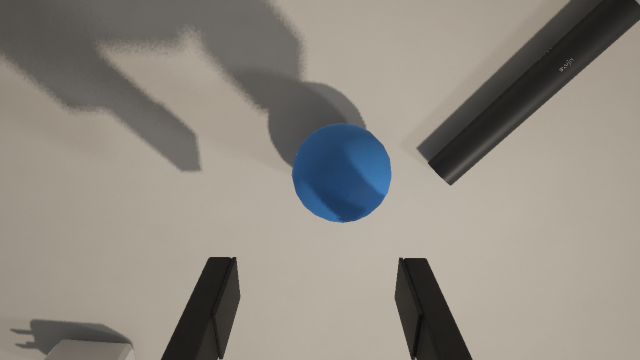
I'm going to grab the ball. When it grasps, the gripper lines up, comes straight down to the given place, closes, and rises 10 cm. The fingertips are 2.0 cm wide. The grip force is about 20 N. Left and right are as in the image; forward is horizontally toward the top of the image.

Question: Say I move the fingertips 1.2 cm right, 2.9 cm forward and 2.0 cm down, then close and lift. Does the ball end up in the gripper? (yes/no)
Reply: no

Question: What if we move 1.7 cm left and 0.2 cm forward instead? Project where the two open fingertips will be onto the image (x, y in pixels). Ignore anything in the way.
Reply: (195, 272) and (354, 273)

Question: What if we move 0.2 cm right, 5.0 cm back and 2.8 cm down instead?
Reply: (262, 320) and (381, 320)
